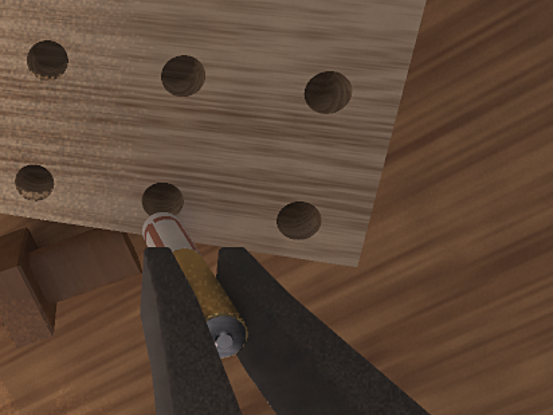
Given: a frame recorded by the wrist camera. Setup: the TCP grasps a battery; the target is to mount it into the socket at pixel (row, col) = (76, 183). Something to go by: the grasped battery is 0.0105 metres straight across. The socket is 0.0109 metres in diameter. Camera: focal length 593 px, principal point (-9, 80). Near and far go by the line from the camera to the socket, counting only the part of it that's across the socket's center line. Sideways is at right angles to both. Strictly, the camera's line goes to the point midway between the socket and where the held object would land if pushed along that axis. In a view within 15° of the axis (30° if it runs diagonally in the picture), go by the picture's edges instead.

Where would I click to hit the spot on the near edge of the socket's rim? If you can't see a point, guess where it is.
(176, 56)

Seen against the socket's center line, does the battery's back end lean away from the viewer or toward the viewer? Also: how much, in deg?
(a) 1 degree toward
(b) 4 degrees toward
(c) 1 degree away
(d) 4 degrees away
d

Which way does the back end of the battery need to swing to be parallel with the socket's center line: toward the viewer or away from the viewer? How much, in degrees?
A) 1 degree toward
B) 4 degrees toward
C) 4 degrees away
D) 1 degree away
B

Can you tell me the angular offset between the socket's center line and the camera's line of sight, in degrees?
15

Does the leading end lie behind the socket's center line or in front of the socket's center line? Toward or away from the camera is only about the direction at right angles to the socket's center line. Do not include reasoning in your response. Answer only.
behind

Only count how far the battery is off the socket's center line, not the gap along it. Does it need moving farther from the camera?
No.

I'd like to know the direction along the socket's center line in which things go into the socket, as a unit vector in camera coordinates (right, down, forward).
[0.17, -0.23, 0.96]

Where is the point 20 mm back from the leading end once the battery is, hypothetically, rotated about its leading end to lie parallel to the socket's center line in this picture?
(170, 269)

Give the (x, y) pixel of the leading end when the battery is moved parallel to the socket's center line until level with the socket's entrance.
(160, 225)

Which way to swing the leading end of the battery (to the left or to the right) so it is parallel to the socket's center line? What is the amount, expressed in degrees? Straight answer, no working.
8 degrees right

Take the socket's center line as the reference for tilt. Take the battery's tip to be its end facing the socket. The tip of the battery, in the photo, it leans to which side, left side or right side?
left

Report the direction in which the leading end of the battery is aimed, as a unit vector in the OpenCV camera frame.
[0.01, -0.24, 0.97]

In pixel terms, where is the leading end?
(161, 229)

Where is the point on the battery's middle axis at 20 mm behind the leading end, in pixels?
(184, 270)
